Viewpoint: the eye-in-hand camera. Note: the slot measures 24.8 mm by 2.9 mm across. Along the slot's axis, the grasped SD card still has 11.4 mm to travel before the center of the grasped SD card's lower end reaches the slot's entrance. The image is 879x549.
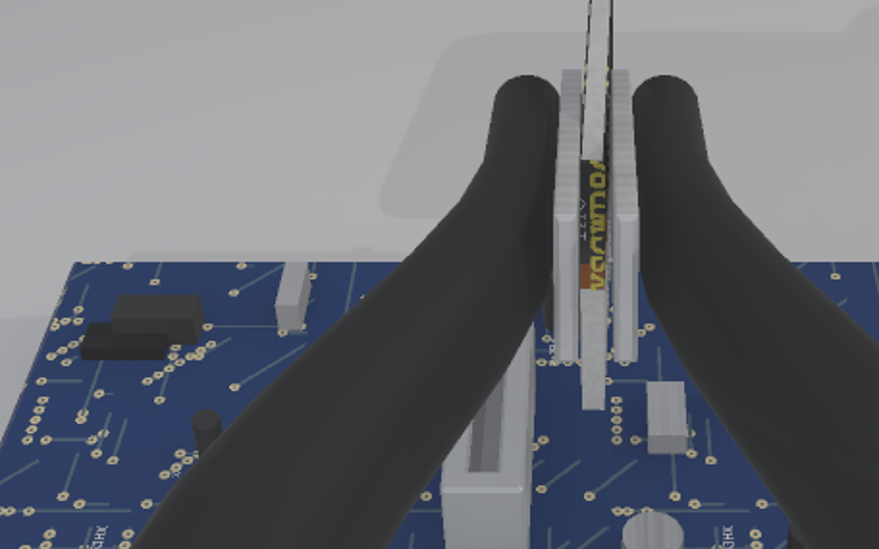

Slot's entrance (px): (489, 380)
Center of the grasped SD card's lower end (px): (597, 315)
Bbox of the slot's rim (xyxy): [468, 301, 509, 469]
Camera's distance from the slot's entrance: 16.8 cm
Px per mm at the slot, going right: 9.5
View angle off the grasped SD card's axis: 42 degrees
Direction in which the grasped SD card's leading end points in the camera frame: [0.00, 0.73, 0.68]
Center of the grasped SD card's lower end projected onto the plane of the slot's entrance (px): (597, 396)
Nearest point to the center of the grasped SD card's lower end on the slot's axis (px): (485, 299)
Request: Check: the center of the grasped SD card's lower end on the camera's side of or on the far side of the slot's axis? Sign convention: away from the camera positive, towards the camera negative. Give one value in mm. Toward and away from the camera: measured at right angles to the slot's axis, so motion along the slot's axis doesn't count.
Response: -2.8
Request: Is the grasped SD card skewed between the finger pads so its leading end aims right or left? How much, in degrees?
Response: 0 degrees
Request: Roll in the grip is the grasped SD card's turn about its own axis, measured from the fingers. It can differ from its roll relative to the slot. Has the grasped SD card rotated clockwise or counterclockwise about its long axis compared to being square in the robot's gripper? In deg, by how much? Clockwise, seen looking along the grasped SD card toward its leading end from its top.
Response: Clockwise, 2 degrees
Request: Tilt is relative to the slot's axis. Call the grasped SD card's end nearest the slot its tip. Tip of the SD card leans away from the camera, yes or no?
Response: Yes
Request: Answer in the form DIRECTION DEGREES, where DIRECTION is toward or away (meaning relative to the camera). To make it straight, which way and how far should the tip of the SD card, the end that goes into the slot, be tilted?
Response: toward 6
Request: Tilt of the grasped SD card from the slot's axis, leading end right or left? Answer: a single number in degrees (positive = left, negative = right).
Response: 0
